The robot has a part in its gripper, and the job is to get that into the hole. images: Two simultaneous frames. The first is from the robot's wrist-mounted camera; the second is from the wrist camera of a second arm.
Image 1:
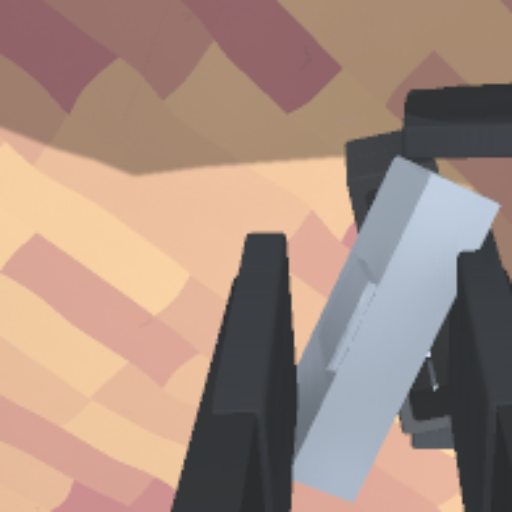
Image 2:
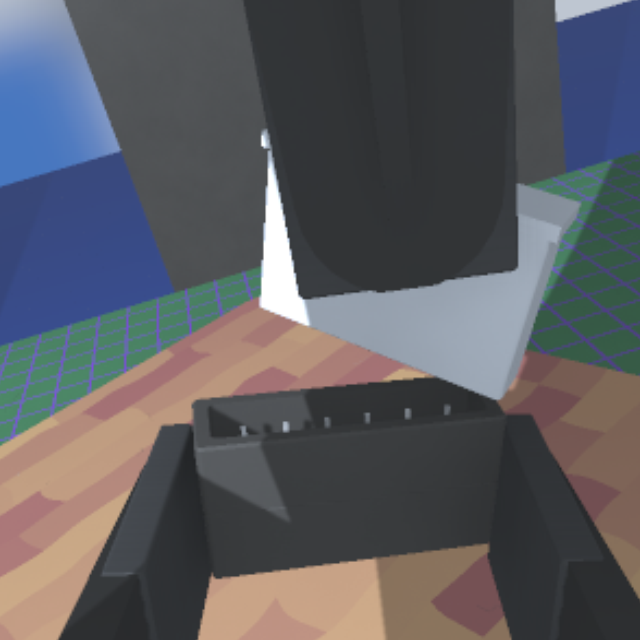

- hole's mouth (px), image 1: [418, 307]
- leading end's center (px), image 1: [363, 290]
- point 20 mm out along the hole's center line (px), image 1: [432, 366]
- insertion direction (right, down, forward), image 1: [-0.05, -0.39, 0.92]
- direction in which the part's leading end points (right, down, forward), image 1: [-0.14, -0.26, 0.95]
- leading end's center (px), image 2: [385, 340]
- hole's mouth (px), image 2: [347, 407]
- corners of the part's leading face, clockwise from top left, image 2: [257, 307], [286, 285], [518, 374], [499, 403]
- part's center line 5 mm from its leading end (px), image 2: [391, 310]
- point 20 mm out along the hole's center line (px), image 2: [346, 274]
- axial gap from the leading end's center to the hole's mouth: 6 mm
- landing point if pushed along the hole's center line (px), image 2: [384, 377]
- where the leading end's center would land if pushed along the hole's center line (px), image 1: [362, 274]
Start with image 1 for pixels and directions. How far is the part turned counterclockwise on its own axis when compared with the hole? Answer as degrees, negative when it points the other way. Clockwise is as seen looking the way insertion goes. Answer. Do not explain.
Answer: -38
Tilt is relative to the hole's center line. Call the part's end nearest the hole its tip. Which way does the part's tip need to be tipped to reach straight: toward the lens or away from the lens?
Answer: Toward the lens, by 7°.
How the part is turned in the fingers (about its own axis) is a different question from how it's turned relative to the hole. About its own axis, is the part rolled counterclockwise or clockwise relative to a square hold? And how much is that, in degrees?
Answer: clockwise, 27°
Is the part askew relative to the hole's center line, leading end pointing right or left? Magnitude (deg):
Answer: left, 6°
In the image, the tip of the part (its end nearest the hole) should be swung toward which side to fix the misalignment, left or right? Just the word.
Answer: right
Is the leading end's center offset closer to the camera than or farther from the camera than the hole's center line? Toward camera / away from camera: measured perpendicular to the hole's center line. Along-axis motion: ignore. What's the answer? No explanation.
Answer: closer
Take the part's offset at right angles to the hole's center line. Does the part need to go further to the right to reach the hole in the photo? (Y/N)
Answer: Y
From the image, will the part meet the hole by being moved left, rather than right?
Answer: No
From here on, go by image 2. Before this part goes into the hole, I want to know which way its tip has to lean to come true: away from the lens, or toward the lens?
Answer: Toward the lens
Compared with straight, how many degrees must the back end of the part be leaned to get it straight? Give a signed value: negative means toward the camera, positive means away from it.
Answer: +5°
